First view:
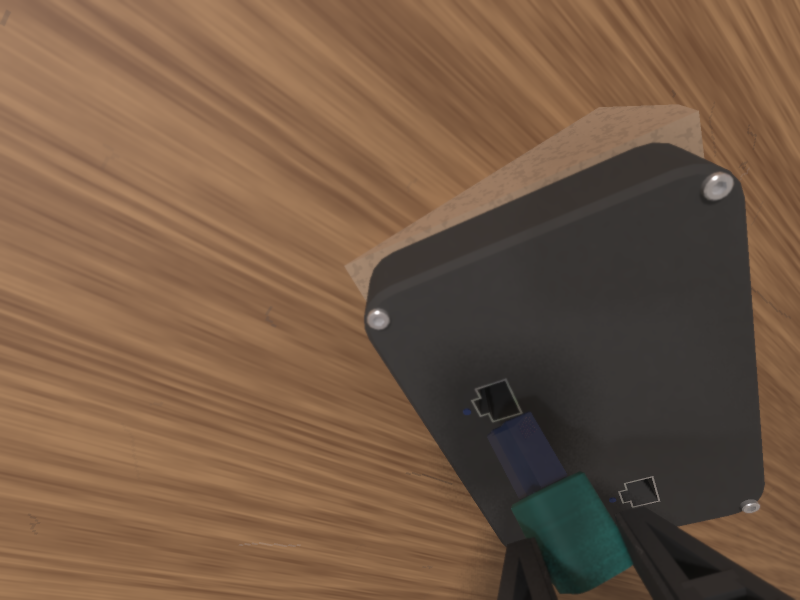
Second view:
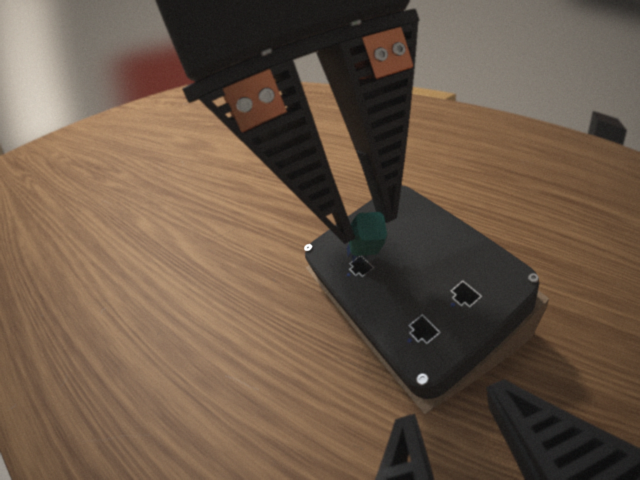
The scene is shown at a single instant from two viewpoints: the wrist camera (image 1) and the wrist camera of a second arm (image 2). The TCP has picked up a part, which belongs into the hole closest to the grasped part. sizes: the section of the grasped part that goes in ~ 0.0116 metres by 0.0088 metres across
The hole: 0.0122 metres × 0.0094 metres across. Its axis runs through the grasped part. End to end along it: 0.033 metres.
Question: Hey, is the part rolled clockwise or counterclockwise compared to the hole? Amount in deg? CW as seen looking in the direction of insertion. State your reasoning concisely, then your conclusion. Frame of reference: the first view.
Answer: Across its tip, its midline runs from [493, 431] to [525, 417]
Matched to the hole, that would run from [492, 432] to [526, 415]
So it's rolled about 27° clockwise
=> Clockwise, 27 deg
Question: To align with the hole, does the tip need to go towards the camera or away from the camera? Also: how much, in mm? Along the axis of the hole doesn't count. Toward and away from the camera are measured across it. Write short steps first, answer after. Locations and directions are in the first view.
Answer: The first view: tip at [509, 424], hole at [499, 401]
The second view: tip at [357, 252], hole at [361, 265]
Let g be the gap along the axis, d the offset away from the first view's camera, and s the offset to the right in the first view
s ≈ 1.2 mm
In the first view it looks 5.5 mm out along the axis: 0.73 g + 0.69 d = 5.5
In the second view it looks 7.3 mm out along the axis: 0.67 g - 0.74 d + 0.07 s = 7.3
Solving: g = 9.0 mm, d = -1.6 mm
=> Away, 1.6 mm
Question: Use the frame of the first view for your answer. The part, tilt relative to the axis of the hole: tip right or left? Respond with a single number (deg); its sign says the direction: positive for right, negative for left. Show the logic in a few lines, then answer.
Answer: Tip at [509, 424]
30 mm back along its center line: [586, 563]
If it were straight, that would be at [542, 557]
The difference has a component of 45.4 px right
At about 5.54 px/mm, that's 45.4 / 5.54 = 8.2 mm
Its tail end leans asin(8.2 / 30) = 16° that way, so its tip points left
=> -16
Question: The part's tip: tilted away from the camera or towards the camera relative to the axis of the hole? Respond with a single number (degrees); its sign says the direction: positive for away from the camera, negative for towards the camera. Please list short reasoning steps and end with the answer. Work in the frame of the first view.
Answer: If it were straight, the part would be seen about 49° from end-on
It's seen about 81° from end-on
Its tail end leans 81 - 49 = 32° away from the camera, so its tip points towards the camera
=> -32
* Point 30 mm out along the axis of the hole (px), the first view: [525, 514]
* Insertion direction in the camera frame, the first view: [0.02, -0.54, 0.84]
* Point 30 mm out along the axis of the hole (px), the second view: [343, 227]
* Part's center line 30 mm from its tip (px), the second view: [370, 228]
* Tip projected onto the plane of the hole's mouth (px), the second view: [362, 262]
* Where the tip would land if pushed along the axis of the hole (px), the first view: [502, 396]
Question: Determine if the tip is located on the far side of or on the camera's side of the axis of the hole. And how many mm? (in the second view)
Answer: Far side, 1.7 mm
